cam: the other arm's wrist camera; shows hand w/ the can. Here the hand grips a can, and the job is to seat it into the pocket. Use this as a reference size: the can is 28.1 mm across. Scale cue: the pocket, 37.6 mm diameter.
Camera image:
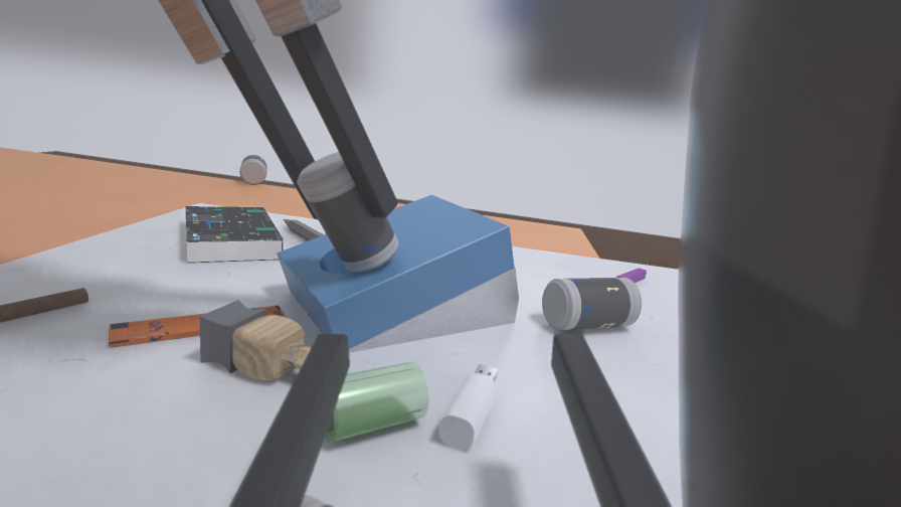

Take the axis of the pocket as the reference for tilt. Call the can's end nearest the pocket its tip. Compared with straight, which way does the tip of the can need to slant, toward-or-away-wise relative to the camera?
Toward the camera

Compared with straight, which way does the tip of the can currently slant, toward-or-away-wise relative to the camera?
Away from the camera

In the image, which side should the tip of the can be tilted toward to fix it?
Left

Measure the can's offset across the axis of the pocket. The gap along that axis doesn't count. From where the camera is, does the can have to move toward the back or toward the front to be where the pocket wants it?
back

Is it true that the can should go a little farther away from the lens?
Yes

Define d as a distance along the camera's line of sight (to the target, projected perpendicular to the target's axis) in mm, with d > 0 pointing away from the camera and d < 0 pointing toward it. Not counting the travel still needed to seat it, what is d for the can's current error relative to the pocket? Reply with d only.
-12.2

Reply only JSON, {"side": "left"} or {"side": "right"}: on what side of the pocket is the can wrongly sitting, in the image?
{"side": "right"}

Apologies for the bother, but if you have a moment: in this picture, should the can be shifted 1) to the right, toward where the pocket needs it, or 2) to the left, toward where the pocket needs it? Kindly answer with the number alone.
2
